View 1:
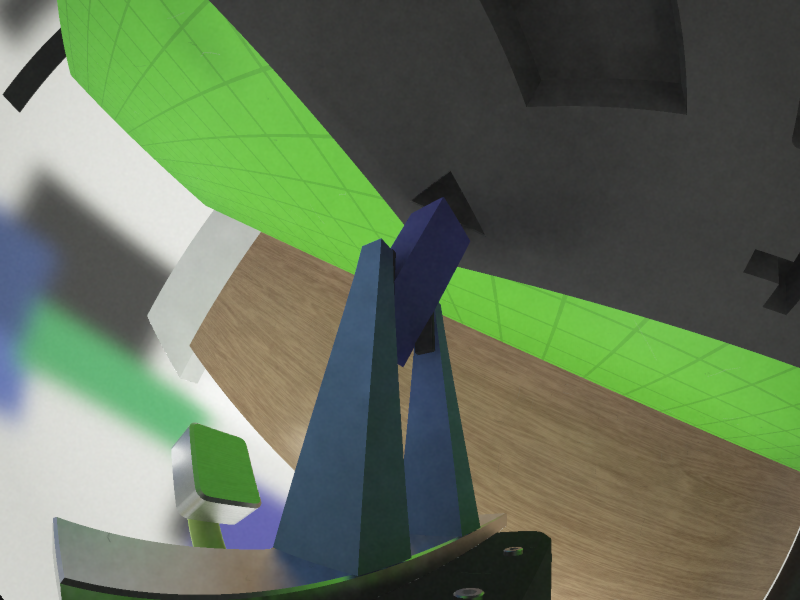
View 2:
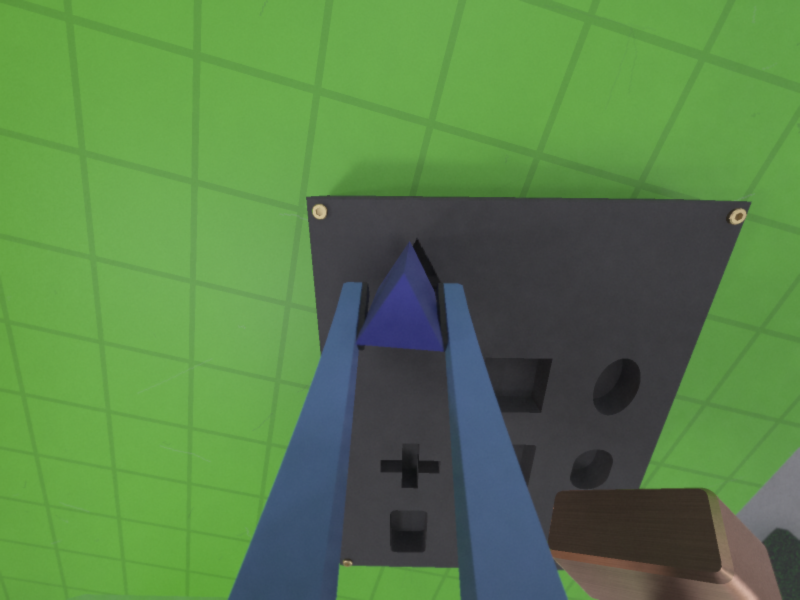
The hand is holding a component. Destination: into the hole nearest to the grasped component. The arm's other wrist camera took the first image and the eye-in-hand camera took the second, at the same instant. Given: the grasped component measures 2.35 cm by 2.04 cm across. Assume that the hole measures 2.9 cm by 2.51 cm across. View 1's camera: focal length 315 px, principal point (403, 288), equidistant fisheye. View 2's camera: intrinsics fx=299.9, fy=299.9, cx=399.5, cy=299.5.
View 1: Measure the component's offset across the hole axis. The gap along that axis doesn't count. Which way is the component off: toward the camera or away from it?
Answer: Away from the camera, 4.5 mm.
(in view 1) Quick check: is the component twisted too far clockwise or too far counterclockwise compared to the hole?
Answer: clockwise
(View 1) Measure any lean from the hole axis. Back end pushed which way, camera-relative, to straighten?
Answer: Toward the camera.
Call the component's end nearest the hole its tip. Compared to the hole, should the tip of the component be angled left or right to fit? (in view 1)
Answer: Right.
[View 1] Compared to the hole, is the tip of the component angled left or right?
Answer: Left.
